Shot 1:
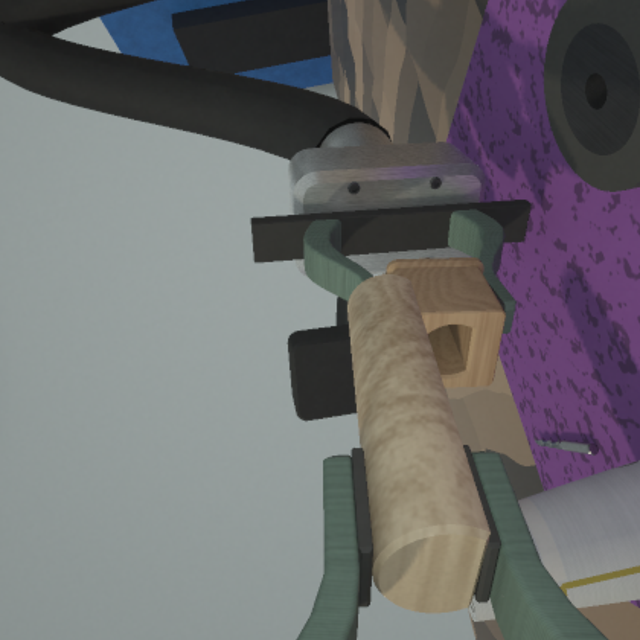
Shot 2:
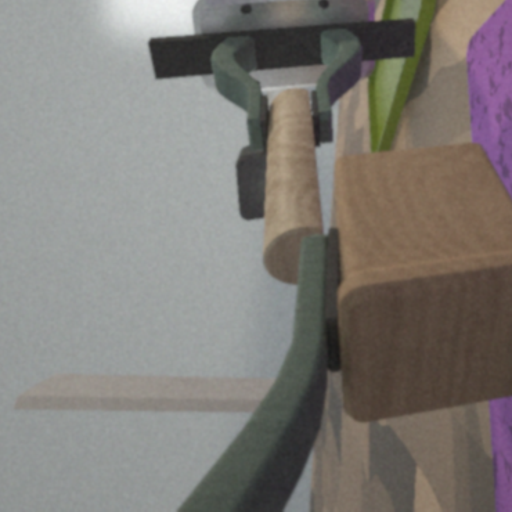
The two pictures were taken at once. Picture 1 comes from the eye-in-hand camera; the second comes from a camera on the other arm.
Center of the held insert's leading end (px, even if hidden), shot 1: (385, 305)
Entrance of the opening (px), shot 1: (451, 352)
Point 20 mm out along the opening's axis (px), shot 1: (471, 407)
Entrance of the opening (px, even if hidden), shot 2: (407, 203)
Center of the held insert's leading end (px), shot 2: (303, 259)
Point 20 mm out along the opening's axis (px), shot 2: (387, 137)
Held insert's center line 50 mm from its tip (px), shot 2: (296, 128)
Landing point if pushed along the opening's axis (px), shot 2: (304, 300)
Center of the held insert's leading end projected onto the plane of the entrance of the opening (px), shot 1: (380, 282)
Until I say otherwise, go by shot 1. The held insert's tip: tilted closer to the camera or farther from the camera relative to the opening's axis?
Farther
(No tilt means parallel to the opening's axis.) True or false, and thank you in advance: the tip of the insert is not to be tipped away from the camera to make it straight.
True
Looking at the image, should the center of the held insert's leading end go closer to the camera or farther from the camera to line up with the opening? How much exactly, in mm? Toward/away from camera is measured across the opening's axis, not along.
Farther, 30 mm
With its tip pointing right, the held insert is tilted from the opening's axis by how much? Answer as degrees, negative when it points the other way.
0
